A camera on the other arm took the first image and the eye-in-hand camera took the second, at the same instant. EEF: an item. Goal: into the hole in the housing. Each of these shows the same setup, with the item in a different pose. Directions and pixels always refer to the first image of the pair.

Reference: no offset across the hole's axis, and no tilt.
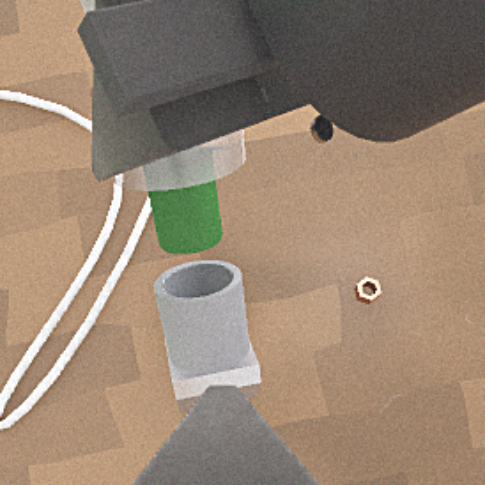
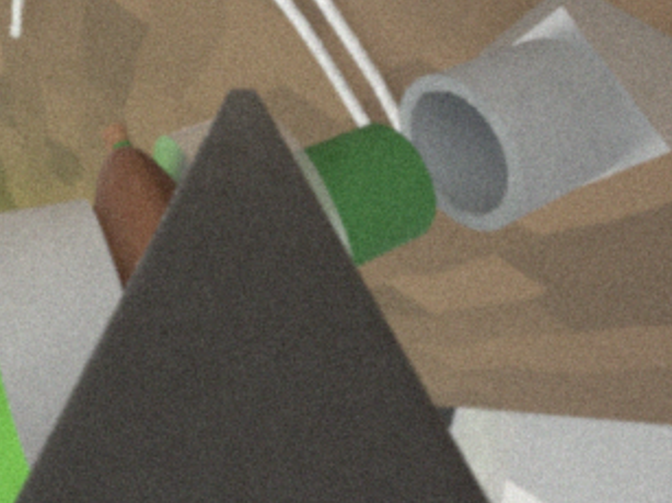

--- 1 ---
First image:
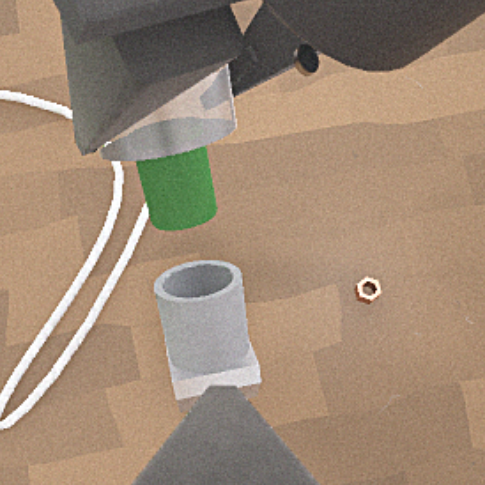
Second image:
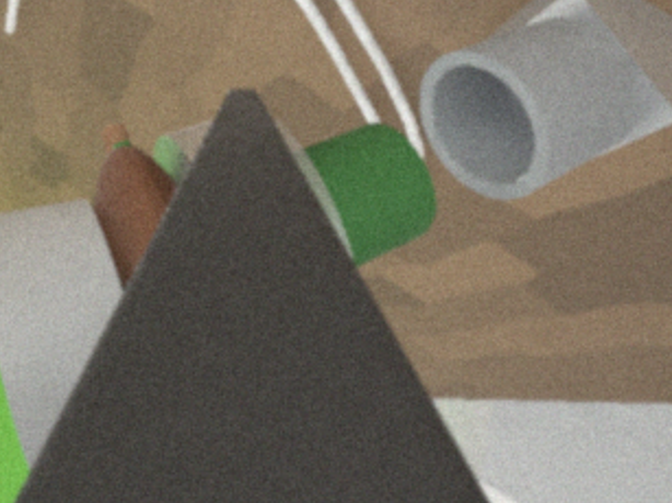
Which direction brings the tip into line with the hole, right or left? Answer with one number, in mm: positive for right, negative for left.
+1
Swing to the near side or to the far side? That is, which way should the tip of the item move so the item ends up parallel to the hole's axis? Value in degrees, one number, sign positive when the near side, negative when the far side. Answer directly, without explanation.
-1
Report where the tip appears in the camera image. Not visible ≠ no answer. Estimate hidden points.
(184, 217)

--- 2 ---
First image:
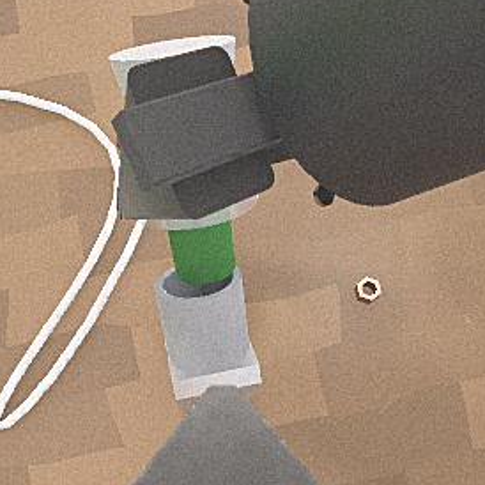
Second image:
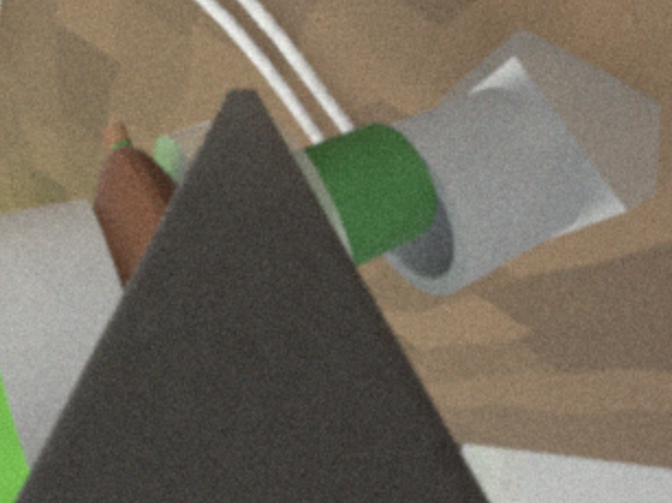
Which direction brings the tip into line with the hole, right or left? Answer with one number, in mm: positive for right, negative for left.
-4
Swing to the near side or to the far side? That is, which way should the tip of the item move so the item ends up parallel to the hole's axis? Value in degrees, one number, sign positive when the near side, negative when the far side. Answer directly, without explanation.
0
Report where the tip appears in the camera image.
(206, 270)

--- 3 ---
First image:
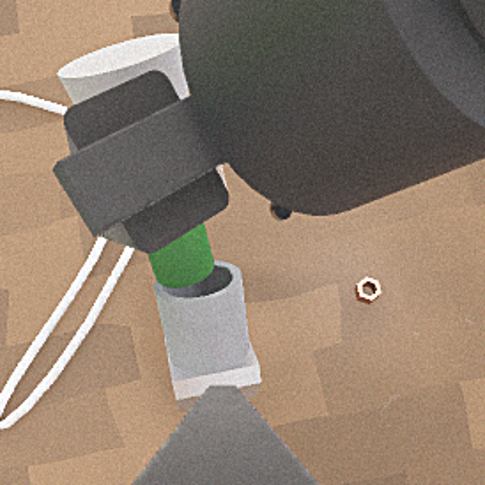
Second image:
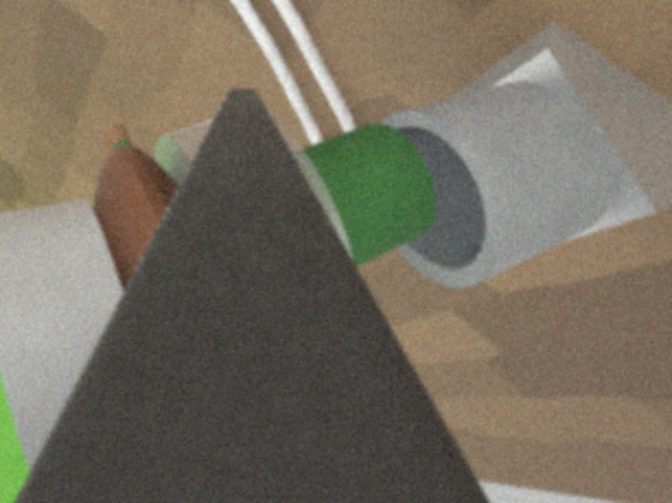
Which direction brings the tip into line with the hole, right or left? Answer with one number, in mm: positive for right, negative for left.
+4
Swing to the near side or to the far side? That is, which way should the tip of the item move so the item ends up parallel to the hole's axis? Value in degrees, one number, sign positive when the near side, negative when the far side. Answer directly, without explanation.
+3
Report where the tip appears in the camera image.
(185, 271)
